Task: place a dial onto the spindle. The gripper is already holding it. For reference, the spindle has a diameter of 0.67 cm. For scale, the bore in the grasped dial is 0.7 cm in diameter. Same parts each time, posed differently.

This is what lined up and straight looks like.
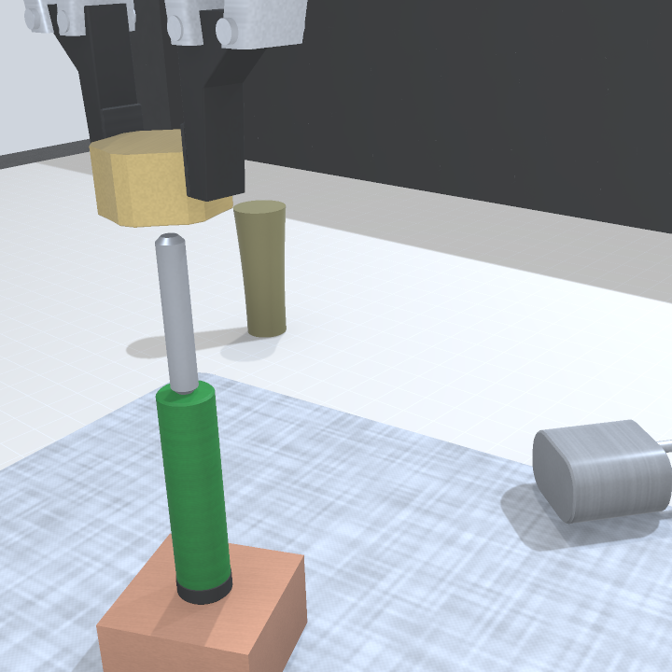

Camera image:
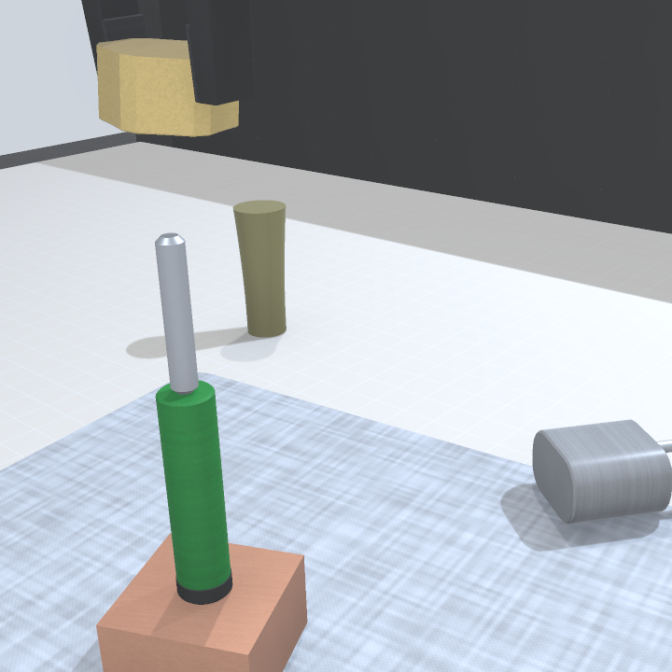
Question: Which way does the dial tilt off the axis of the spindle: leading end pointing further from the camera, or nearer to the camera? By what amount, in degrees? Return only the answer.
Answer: 2.9° further
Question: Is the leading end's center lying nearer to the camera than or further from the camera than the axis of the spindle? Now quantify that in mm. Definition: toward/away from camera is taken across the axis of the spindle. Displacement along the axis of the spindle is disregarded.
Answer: 2 mm further
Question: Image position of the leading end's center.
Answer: (169, 121)
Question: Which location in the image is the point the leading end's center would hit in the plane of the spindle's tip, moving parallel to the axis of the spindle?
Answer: (180, 232)
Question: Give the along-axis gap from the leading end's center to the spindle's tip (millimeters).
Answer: 25
